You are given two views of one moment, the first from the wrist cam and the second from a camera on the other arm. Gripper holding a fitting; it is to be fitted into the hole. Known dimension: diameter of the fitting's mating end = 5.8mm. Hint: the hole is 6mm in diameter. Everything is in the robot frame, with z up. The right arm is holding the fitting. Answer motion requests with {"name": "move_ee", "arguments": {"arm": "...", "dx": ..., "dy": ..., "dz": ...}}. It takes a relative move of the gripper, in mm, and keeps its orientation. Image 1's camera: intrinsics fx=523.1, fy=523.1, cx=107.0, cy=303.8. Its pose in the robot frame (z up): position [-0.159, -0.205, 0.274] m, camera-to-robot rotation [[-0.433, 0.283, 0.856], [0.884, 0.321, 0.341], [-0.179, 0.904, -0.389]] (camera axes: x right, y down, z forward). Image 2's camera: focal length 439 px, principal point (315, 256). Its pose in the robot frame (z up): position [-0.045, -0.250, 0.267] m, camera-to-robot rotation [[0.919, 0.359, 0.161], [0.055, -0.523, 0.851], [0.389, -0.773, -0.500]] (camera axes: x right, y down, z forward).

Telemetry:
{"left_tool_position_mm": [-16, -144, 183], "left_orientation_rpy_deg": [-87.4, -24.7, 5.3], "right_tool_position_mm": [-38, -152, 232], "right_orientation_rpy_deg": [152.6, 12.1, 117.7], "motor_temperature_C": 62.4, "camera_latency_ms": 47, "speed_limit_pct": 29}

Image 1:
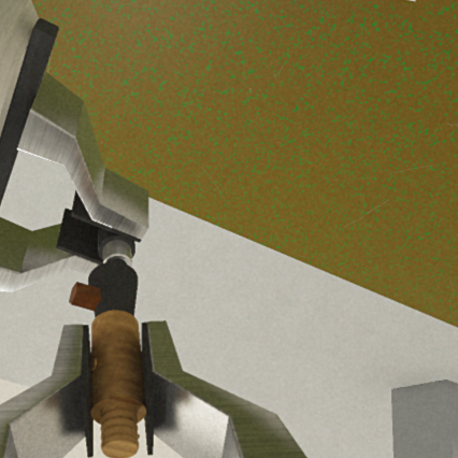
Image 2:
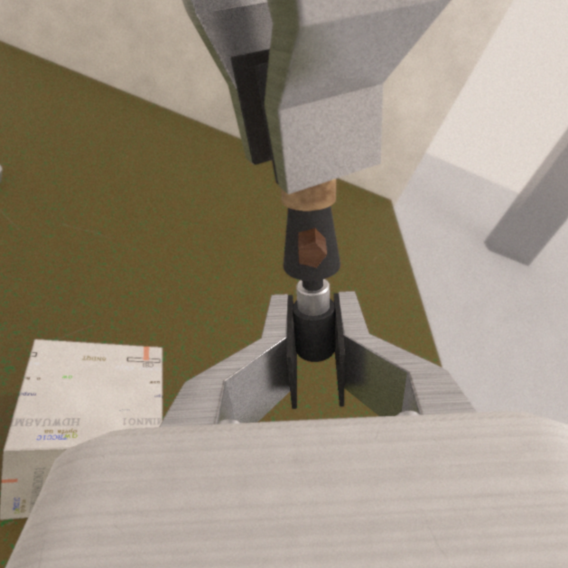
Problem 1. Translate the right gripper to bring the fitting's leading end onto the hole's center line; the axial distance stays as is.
{"name": "move_ee", "arguments": {"arm": "right", "dx": 0, "dy": 2, "dz": 0}}

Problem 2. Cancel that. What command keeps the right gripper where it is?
{"name": "move_ee", "arguments": {"arm": "right", "dx": 0, "dy": 0, "dz": 0}}

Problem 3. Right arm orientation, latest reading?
[152.6, 12.1, 117.7]
